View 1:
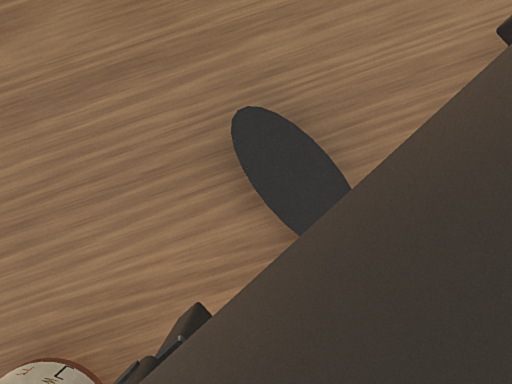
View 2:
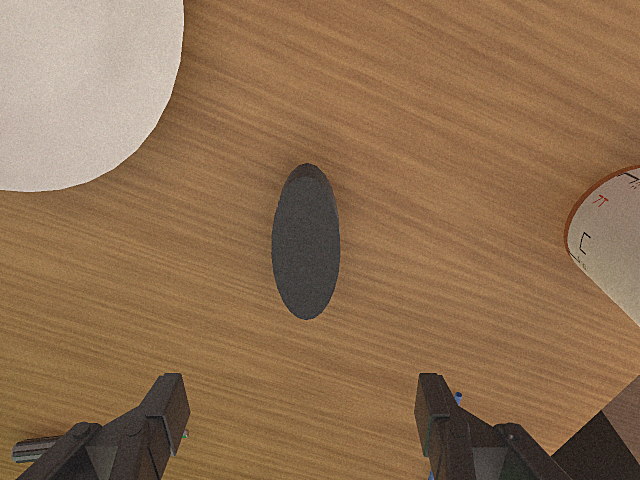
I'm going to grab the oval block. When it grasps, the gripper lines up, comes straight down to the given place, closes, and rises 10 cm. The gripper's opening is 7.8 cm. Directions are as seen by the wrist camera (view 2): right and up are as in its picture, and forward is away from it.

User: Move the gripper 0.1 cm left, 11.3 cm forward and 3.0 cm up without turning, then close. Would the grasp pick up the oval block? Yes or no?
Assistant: Yes

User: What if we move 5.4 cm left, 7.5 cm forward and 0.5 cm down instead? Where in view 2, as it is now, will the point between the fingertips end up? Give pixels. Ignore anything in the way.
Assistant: (203, 349)

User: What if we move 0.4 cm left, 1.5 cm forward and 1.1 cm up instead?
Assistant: (292, 347)

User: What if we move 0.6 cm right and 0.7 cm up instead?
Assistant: (318, 373)
